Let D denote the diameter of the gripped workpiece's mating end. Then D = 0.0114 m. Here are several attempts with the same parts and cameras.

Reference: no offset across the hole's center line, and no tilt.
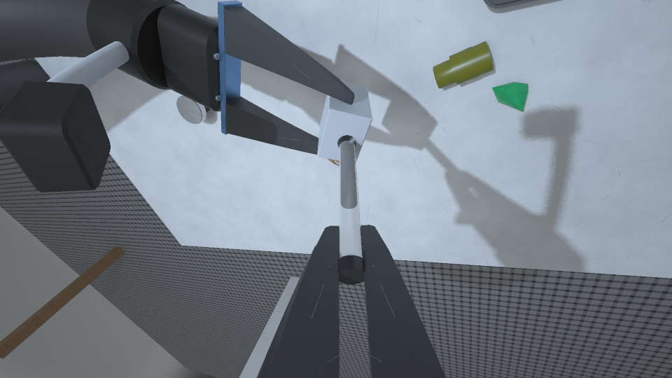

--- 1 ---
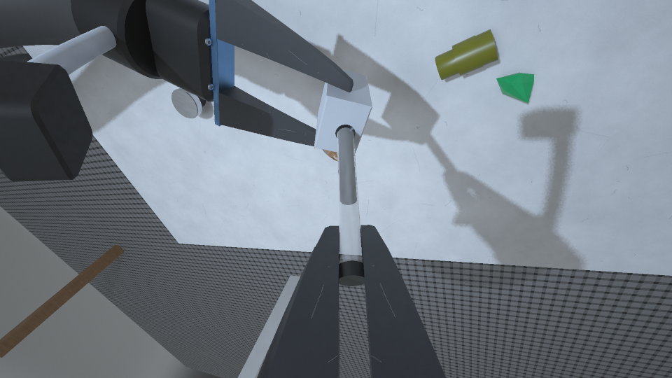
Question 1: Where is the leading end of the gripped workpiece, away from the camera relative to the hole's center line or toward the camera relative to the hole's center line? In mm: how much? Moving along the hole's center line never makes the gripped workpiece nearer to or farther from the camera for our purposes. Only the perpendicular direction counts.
0 mm
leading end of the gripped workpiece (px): (345, 133)
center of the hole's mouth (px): (345, 133)
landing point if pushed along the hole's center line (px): (345, 132)
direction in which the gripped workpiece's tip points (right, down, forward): [-0.01, -0.78, 0.62]

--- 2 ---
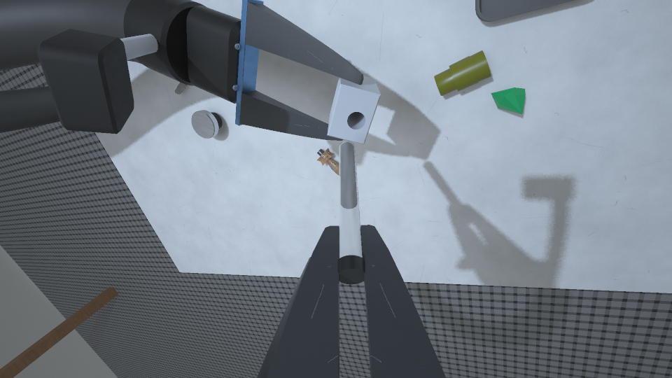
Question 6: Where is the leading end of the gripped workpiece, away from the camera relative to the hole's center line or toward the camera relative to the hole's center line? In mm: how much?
away, 11 mm
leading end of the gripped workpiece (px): (347, 146)
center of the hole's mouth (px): (356, 120)
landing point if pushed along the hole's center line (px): (346, 134)
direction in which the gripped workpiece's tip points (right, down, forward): [0.01, -0.68, 0.73]

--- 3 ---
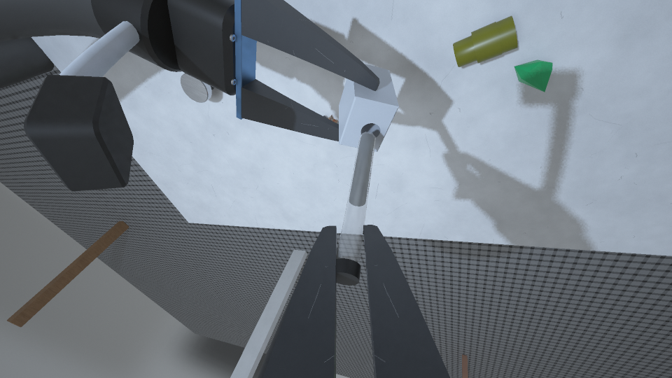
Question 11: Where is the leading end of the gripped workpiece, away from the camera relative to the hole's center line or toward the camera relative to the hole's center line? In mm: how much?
toward, 1 mm
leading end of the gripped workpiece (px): (367, 137)
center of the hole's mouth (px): (370, 131)
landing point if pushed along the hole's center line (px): (367, 131)
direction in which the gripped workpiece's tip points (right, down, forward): [0.18, -0.75, 0.64]

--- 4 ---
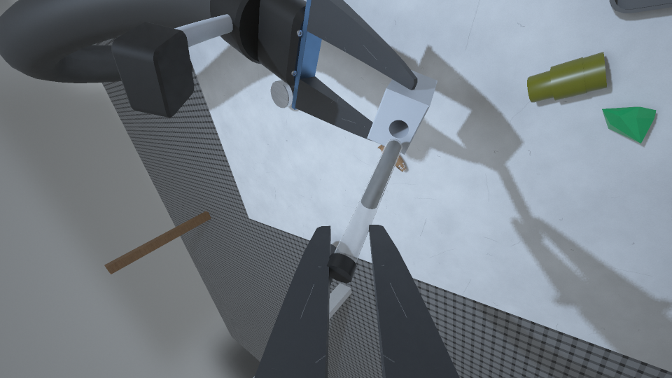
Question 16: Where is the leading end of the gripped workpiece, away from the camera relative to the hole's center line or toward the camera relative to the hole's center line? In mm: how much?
away, 6 mm
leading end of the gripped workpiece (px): (394, 145)
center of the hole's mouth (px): (398, 129)
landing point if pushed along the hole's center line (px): (397, 137)
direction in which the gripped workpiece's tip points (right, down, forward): [0.39, -0.67, 0.63]

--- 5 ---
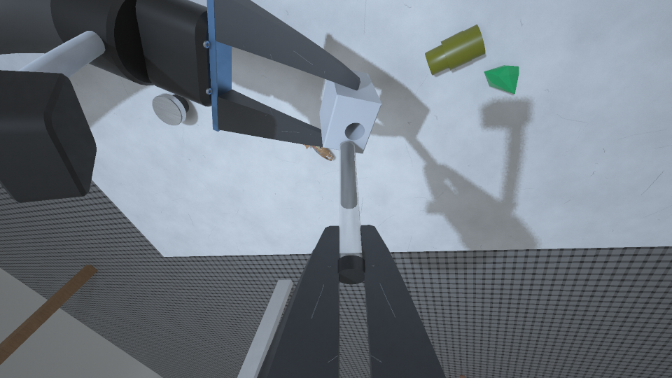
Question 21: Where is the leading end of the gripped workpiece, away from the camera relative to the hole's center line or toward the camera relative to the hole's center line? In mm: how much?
away, 10 mm
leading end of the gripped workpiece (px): (347, 146)
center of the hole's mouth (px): (354, 131)
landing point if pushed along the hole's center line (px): (346, 146)
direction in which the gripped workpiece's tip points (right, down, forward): [0.01, -0.68, 0.73]

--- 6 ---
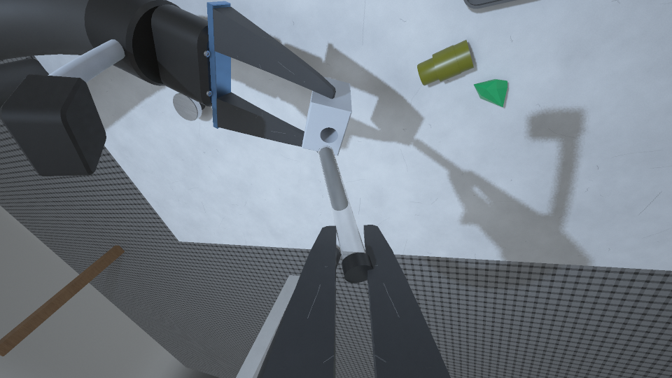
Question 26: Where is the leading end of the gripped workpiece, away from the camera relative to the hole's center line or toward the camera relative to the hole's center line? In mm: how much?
away, 1 mm
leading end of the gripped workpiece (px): (325, 151)
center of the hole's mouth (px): (329, 135)
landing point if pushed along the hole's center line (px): (326, 136)
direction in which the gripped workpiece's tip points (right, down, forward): [-0.18, -0.63, 0.75]

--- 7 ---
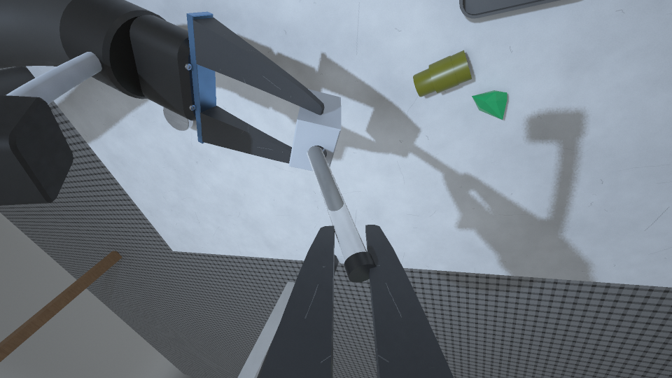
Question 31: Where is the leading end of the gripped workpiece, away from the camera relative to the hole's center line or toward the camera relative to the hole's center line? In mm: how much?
toward, 2 mm
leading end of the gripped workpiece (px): (314, 152)
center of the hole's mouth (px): (317, 153)
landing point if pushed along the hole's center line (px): (314, 150)
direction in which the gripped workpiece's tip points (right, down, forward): [-0.27, -0.63, 0.73]
